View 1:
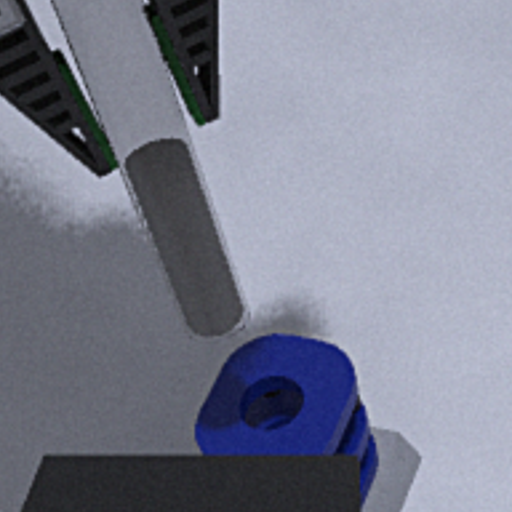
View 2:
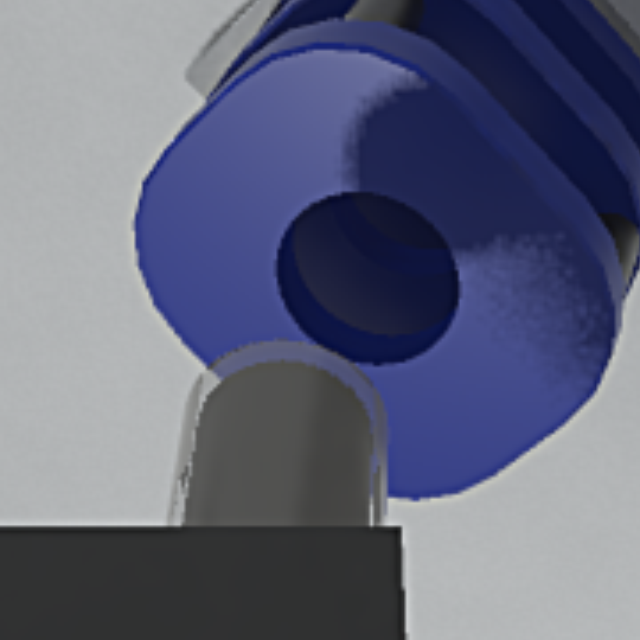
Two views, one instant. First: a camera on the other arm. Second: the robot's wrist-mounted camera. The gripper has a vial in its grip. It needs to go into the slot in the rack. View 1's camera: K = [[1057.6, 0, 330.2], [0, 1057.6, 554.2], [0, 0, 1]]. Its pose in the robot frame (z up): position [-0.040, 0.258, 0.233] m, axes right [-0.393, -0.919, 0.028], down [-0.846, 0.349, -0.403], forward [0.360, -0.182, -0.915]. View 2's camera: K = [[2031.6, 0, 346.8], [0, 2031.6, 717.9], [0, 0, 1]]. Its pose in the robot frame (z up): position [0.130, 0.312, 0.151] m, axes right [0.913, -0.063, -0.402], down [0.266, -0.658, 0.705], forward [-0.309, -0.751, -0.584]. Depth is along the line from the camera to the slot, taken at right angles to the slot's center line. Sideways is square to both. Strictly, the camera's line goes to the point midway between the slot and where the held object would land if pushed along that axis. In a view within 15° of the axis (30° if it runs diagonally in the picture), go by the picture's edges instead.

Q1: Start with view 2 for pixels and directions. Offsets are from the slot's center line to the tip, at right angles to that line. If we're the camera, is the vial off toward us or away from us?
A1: toward us

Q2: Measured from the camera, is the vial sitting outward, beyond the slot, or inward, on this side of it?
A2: Inward
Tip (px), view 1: (218, 323)
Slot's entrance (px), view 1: (271, 402)
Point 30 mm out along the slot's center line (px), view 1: (232, 309)
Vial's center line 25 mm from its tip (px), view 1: (175, 209)
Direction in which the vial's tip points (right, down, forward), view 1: [0.23, 0.65, 0.72]
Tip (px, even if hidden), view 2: (286, 420)
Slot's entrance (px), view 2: (367, 280)
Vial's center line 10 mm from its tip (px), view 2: (277, 512)
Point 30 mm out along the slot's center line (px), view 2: (256, 489)
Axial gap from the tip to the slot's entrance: 26.9 mm
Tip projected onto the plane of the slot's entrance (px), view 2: (383, 239)
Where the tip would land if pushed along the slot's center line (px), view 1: (253, 405)
